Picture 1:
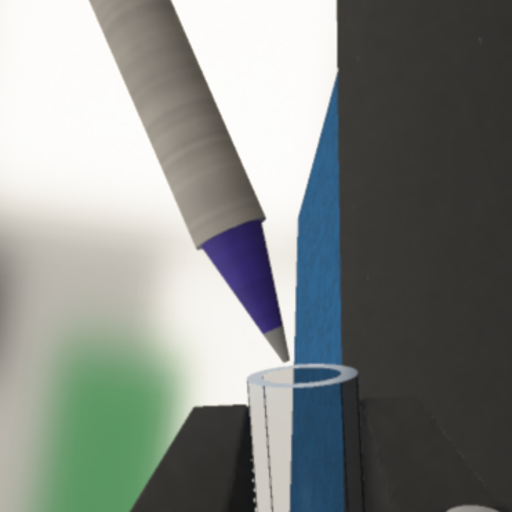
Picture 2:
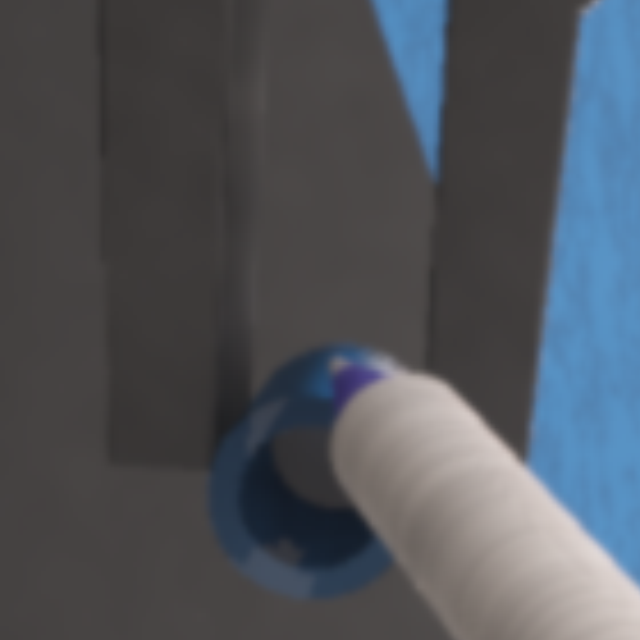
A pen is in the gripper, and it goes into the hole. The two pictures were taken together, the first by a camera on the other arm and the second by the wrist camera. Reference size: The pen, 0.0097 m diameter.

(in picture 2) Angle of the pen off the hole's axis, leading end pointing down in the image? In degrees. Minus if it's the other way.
-9

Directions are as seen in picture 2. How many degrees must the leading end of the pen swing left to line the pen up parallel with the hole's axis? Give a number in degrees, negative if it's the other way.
-19

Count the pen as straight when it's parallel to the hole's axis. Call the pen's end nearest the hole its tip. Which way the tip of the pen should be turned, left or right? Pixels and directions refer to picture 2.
It should be turned to the right.

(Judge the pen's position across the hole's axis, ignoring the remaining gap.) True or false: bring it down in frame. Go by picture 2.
True
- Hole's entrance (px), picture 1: (301, 375)
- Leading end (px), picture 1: (286, 361)
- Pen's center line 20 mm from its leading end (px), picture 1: (223, 215)
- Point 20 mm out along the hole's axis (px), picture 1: (292, 230)
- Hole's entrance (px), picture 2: (311, 498)
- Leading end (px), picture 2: (336, 364)
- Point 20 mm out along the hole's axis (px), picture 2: (281, 561)
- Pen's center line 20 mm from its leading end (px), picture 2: (413, 456)
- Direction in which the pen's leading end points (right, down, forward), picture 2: [-0.35, -0.36, 0.86]
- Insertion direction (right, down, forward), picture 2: [-0.02, -0.23, 0.97]
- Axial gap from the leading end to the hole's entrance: 4 mm
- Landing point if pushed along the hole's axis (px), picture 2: (341, 355)
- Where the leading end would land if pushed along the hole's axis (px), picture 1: (288, 393)
